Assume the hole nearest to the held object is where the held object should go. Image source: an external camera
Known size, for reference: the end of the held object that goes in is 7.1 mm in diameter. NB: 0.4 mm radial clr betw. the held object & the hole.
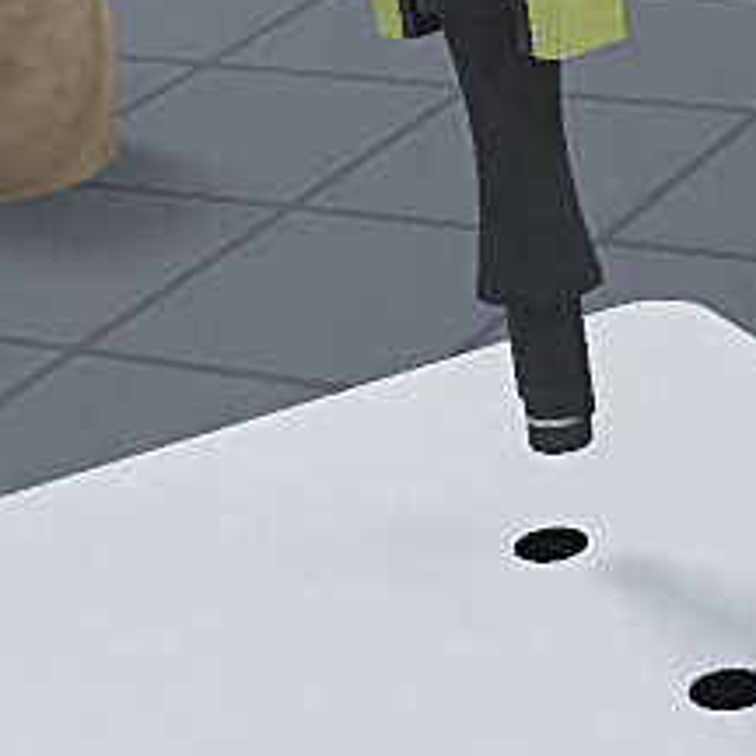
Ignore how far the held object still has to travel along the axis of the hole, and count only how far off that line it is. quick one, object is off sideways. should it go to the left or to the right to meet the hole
to the left

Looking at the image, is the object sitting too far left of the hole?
No

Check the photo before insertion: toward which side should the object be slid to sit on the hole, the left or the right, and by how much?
The left, 2.5 mm

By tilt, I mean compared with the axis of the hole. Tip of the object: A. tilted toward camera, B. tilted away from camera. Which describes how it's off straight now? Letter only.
A

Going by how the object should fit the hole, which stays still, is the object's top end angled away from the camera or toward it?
The top end is angled 5 degrees away from the camera.
